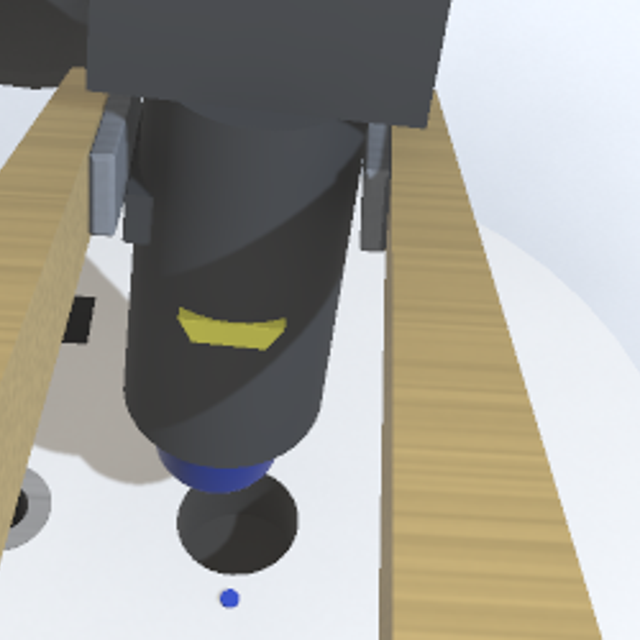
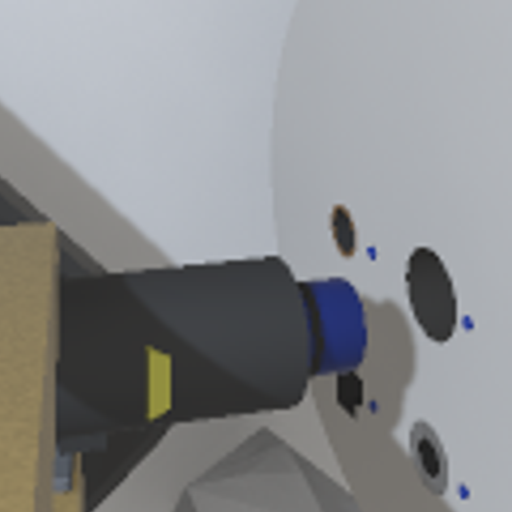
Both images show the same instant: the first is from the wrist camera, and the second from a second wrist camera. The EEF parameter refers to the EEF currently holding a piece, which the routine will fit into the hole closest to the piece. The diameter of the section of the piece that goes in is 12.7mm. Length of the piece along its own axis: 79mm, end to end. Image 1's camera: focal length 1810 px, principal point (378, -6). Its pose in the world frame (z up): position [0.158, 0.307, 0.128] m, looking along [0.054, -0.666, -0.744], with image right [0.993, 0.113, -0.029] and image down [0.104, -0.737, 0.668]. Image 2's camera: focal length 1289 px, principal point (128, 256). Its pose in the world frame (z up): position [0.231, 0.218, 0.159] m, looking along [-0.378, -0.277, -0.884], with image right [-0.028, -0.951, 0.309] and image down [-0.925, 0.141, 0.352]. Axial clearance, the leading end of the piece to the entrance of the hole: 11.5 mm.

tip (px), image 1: (216, 445)
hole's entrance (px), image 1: (237, 520)
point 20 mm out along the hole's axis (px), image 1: (238, 411)
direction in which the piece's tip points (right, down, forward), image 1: [-0.13, 0.79, 0.61]
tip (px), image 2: (348, 324)
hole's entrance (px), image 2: (430, 295)
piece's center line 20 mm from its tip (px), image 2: (204, 341)
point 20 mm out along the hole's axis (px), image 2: (294, 326)
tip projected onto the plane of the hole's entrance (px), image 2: (424, 306)
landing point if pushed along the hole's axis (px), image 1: (217, 505)
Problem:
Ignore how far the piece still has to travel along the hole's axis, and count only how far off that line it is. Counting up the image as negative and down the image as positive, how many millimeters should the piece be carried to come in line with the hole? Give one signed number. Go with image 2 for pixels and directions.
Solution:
-1 mm
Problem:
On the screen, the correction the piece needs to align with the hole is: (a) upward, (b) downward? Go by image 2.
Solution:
(a) upward
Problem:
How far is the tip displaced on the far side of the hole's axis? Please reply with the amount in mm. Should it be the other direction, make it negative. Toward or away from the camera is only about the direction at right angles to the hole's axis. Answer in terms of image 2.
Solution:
3
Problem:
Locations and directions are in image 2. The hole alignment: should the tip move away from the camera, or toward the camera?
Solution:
toward
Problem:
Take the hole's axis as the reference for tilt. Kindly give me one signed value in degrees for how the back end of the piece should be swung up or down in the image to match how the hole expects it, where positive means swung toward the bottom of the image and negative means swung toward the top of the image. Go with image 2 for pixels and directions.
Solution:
+6°
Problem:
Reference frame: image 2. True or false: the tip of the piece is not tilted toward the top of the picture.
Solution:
True
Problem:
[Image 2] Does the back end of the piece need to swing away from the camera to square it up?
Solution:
No
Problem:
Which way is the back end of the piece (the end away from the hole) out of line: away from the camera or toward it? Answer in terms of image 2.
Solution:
Away from the camera
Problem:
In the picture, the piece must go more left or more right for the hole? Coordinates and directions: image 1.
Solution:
More right
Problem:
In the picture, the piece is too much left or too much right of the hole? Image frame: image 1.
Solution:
Too much left
